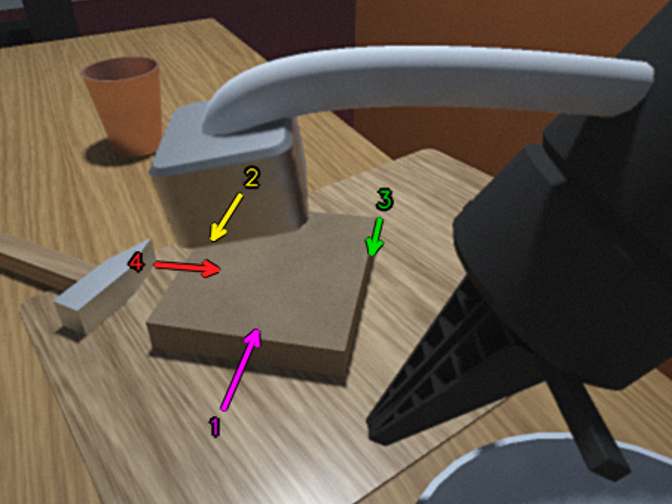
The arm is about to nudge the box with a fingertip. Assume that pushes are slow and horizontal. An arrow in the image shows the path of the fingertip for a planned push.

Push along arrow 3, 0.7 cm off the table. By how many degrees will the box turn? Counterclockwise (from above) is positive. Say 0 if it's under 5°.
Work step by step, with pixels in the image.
The push goes from (379, 219) to (371, 252).
In the image, it goes mostly down.
The center of mass is at (274, 276). Projected to the push's height, it's at (275, 281).
The push's line passes right of the center of mass.
Pushing down, right of the center of mass, turns it clockwise.
Answer: -11
